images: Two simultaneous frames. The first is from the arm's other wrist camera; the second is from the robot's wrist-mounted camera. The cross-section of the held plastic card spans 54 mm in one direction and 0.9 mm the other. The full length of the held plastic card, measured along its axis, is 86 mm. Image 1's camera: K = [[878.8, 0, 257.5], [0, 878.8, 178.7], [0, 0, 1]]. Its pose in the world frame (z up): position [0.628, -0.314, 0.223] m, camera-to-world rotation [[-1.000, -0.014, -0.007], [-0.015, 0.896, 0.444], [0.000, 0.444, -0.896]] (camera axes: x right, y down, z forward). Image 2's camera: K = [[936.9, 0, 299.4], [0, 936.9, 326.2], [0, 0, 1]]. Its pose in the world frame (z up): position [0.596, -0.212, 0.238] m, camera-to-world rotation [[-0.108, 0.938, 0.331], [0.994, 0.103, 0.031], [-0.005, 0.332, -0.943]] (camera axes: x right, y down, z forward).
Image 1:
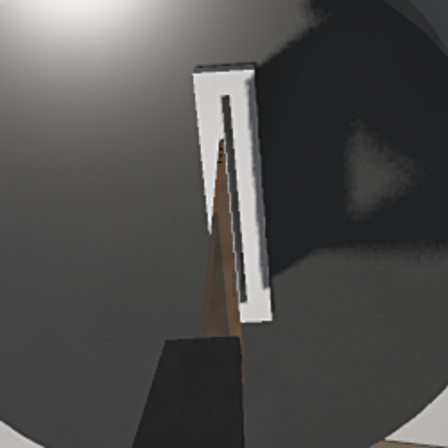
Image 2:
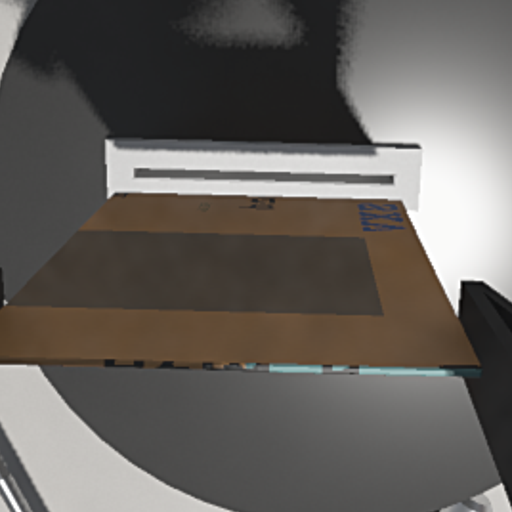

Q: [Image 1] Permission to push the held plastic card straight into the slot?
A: Yes. It's lined up and straight, so slide it straight in.
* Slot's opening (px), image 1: (235, 205)
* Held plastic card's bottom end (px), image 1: (232, 254)
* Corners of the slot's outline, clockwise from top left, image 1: (221, 98), (229, 97), (247, 301), (239, 302)
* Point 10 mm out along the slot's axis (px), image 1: (233, 226)
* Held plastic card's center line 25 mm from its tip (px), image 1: (229, 324)
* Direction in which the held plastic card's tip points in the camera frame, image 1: [0.00, -0.44, 0.90]
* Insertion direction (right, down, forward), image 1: [0.00, -0.44, 0.90]
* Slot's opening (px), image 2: (263, 176)
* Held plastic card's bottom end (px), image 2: (258, 197)
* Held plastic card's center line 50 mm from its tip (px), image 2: (241, 270)
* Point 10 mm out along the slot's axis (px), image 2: (261, 185)
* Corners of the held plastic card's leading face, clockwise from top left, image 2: (123, 191), (394, 199), (393, 203), (123, 196)
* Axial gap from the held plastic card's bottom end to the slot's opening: 22 mm
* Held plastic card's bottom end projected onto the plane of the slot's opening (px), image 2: (263, 176)
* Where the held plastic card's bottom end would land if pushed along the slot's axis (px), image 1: (234, 205)
